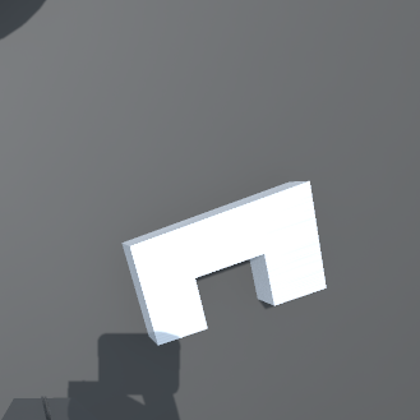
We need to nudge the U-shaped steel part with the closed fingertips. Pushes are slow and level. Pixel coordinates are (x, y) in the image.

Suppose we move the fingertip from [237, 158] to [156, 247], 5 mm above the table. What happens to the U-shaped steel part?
It slides, and turns counterclockwise by about 15° (seen from above).
